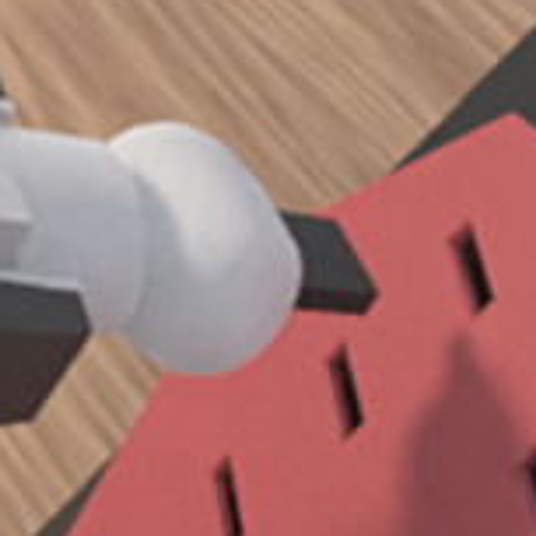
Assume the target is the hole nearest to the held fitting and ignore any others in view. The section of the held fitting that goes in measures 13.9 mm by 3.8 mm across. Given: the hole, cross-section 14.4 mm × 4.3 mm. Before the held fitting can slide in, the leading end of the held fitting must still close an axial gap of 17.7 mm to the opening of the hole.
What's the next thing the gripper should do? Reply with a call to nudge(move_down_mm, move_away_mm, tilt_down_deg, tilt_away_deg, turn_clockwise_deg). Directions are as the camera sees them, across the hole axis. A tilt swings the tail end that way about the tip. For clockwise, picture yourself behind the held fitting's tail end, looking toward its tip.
nudge(-5.8, 2.0, -14, 5, 6)
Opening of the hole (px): x=468, y=269
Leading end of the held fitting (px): x=352, y=267
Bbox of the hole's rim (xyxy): [446, 220, 491, 319]
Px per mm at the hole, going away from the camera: 4.5
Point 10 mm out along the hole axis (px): x=410, y=242
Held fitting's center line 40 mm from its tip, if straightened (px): x=68, y=142
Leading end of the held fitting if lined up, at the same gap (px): x=363, y=220
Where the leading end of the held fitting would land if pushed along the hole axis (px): x=458, y=313
